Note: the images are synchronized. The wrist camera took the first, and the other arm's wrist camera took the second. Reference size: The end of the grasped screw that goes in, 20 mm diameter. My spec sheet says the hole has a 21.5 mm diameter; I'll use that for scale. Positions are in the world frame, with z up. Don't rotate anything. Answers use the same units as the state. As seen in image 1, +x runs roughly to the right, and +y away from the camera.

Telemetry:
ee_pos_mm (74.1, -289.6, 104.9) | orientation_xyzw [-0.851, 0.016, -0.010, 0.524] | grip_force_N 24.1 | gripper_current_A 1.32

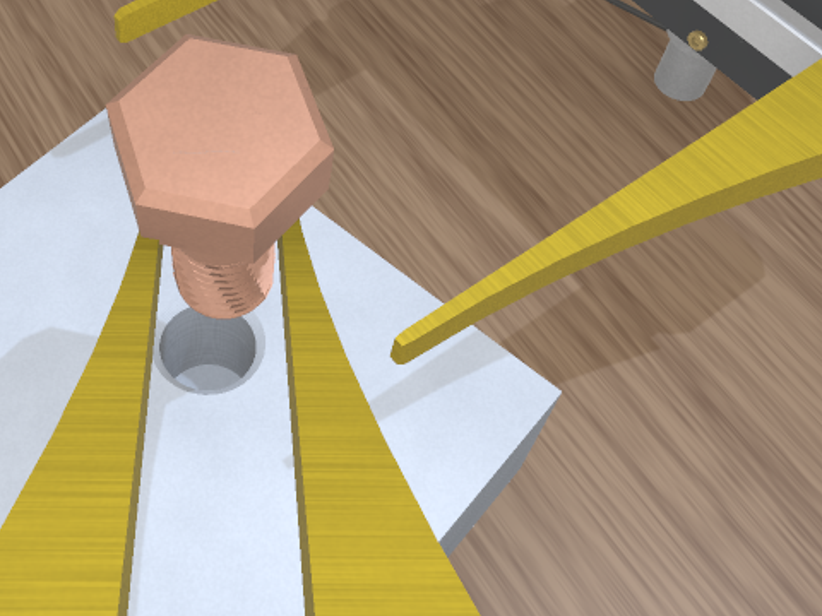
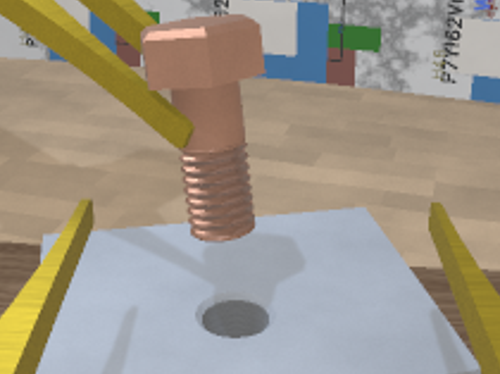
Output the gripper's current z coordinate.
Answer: 104.9 mm
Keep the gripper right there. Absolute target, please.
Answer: (74.1, -289.6, 104.9)
